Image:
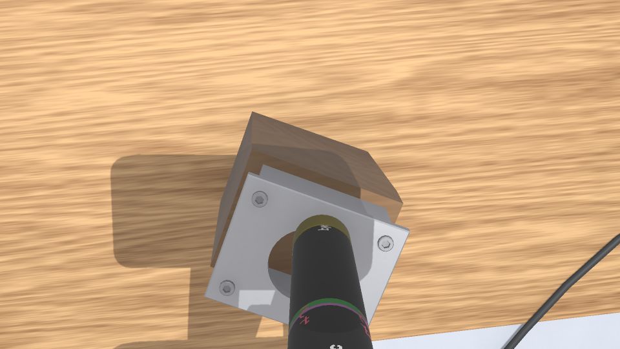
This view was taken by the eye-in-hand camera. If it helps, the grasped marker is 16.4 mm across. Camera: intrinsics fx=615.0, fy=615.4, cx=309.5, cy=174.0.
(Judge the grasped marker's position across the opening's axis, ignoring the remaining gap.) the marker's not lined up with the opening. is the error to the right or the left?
to the right
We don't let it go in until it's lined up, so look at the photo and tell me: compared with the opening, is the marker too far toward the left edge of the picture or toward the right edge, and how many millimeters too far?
Toward the right edge, 4.6 mm
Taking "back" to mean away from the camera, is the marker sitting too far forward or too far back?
too far forward
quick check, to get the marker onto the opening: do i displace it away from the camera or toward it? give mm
away from the camera, 7.7 mm
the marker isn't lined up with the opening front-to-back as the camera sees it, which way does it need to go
back, away from the camera
